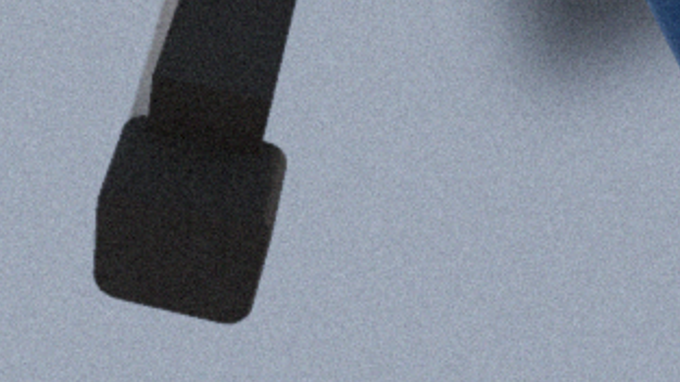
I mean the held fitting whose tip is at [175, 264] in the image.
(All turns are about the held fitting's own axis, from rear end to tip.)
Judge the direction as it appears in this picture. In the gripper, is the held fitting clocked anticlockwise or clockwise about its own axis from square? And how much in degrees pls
Anticlockwise, 16.7°
